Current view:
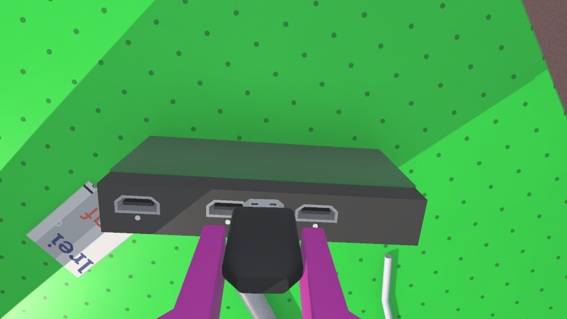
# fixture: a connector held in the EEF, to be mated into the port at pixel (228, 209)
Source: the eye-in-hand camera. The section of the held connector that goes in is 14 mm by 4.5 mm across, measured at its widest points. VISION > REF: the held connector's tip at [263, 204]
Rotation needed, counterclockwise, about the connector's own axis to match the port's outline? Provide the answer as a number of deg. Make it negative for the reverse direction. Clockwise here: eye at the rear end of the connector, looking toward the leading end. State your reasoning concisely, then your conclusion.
Across its leading end, its midline runs from [243, 204] to [283, 205]
Matched to the port, that would run from [243, 203] to [283, 205]
So it's rolled about 1° counterclockwise
Answer: -1
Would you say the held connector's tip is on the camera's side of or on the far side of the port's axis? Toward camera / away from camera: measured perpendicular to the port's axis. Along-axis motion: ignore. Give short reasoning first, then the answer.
Leading end at [263, 204], port at [228, 209]
Gap along the axis ≈ 12.5 mm
Pushed straight in, it lands at [263, 190]
Its miss has a component of 22.7 px towards the camera
Scale that way ≈ 2.38 px/mm
Offset = 22.7 / 2.38 = 9.5 mm
Answer: Camera's side
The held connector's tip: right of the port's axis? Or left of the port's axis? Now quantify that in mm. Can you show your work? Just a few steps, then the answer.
Leading end at [263, 204], port at [228, 209]
Gap along the axis ≈ 12.5 mm
Pushed straight in, it lands at [263, 190]
Its miss has a component of 33.0 px right
Scale that way ≈ 2.62 px/mm
Offset = 33.0 / 2.62 = 12.6 mm
Answer: 12.6 mm right
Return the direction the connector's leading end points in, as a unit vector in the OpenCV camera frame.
[-0.05, -0.32, 0.95]
